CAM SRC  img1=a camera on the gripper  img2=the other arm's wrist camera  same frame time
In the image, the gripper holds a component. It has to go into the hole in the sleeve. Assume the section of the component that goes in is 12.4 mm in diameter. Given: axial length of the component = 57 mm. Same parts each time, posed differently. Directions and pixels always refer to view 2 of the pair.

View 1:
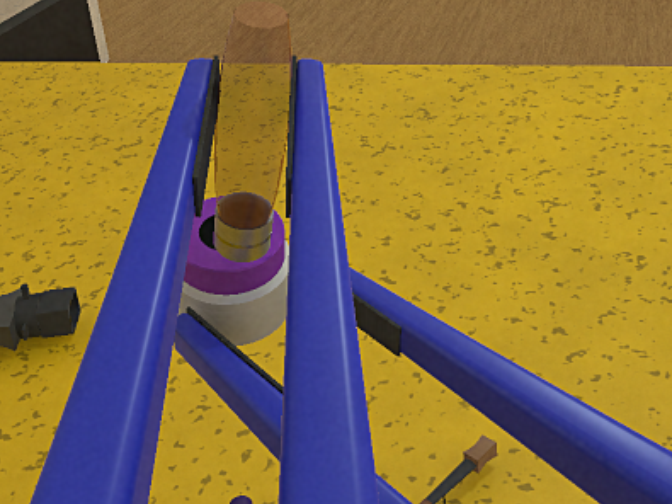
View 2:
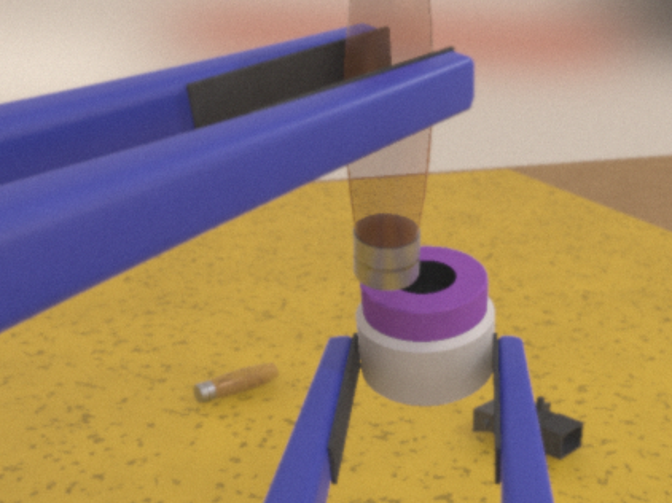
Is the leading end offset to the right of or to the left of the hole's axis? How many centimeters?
Left, 0.74 cm

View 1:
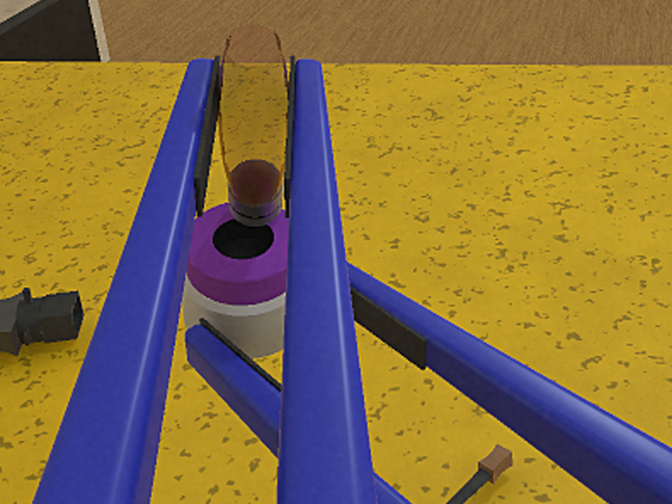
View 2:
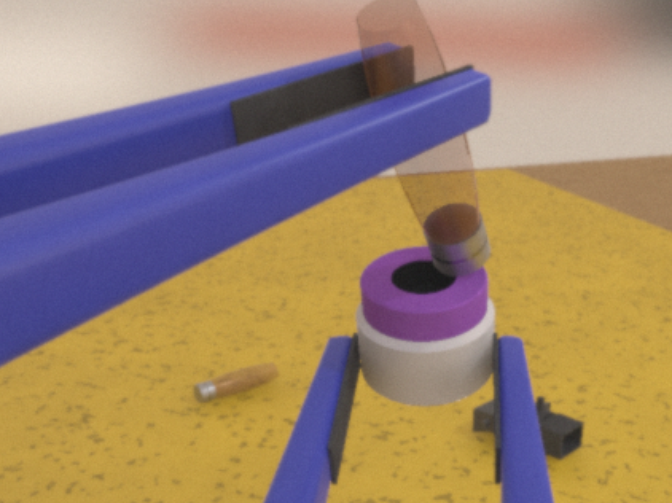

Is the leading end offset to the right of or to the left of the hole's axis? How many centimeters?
Right, 0.81 cm

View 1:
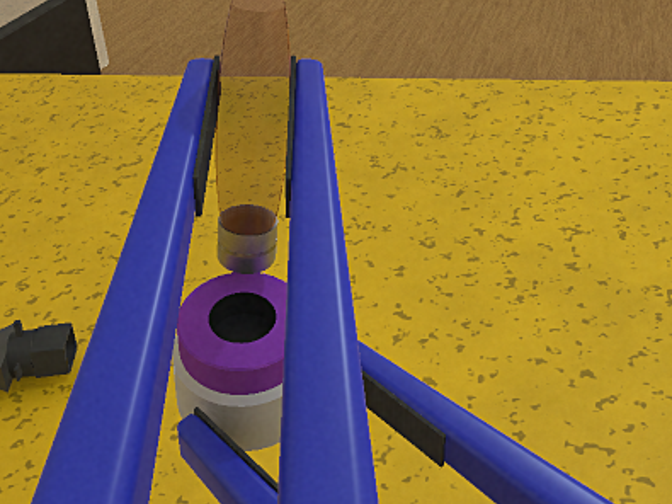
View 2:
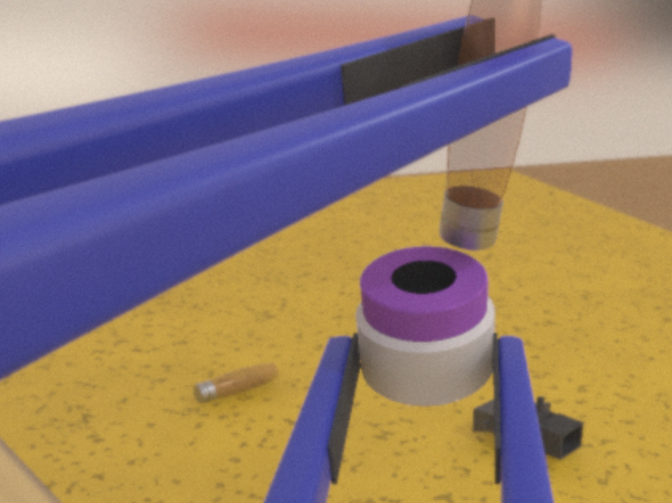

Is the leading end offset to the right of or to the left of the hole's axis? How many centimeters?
Right, 0.93 cm

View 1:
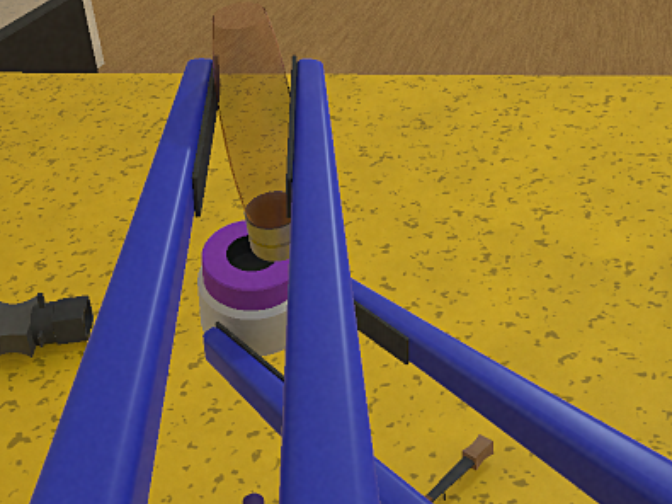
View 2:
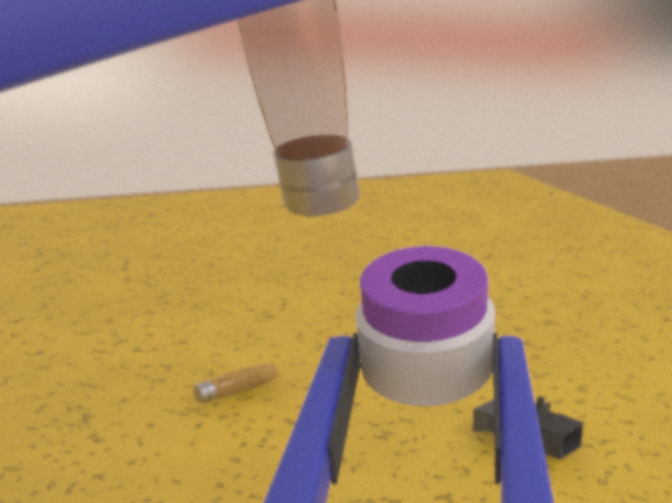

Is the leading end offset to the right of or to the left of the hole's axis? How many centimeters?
Left, 1.73 cm

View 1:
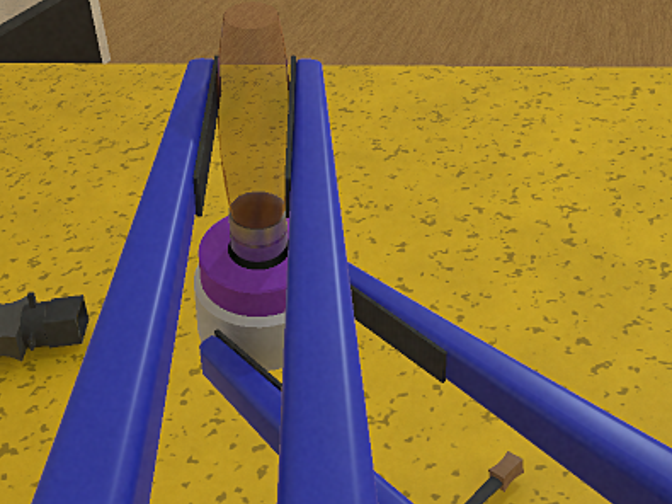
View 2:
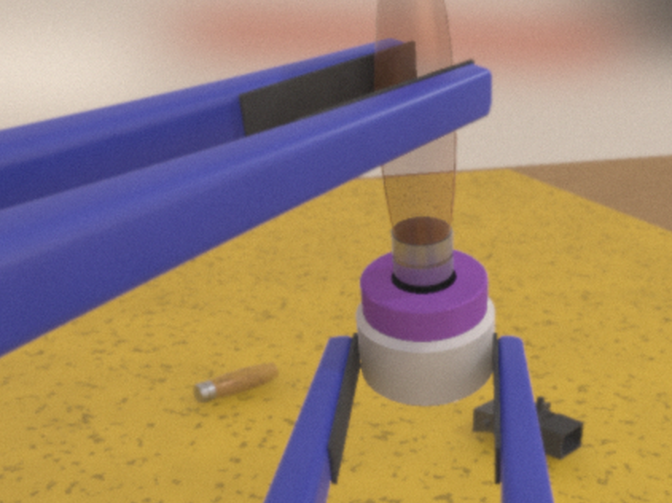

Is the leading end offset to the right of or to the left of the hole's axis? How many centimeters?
0.00 cm

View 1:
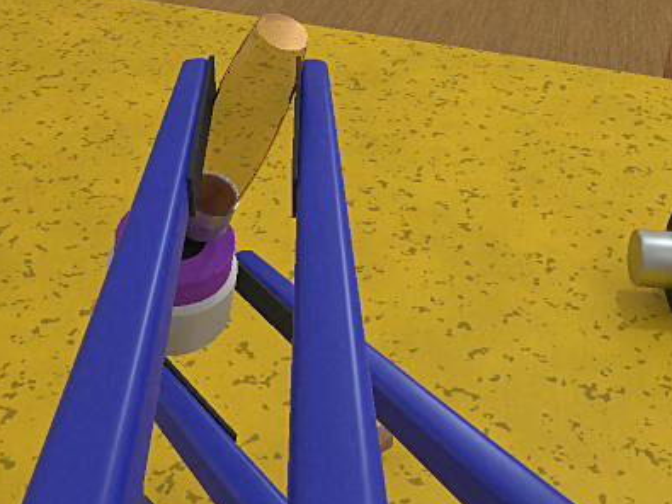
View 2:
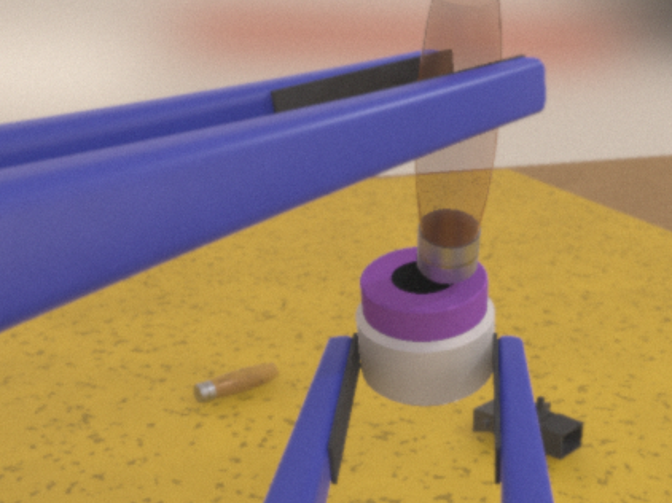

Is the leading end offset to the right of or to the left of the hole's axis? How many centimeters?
Right, 0.48 cm
